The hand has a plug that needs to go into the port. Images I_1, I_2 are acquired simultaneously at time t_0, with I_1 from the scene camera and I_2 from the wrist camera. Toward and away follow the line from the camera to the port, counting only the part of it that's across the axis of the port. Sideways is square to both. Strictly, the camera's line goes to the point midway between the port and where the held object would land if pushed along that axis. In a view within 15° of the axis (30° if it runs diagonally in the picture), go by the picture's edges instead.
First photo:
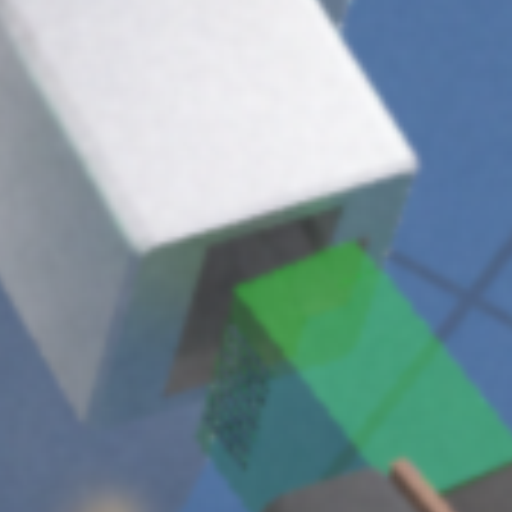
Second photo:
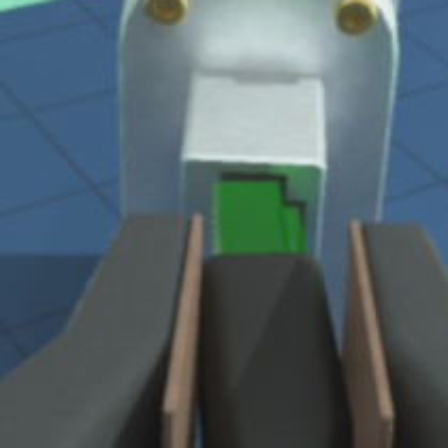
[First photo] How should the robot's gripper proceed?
Tilt the plug's back end 6° left, pivoting on its leading end. Move the plug 1 mm away from the camera. Then push it straight in.
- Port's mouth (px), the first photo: [251, 302]
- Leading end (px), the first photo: [270, 337]
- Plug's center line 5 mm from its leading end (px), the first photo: [329, 413]
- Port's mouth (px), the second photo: [251, 220]
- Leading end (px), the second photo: [244, 226]
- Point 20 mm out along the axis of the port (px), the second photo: [246, 344]
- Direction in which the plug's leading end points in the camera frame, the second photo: [-0.14, -0.55, 0.82]
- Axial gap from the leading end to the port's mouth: 3 mm
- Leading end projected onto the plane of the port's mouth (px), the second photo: [244, 210]
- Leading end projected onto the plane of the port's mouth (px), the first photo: [243, 291]
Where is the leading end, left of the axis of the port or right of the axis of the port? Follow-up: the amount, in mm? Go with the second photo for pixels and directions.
Left, 1 mm
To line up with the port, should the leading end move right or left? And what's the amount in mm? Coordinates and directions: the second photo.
Right, 1 mm
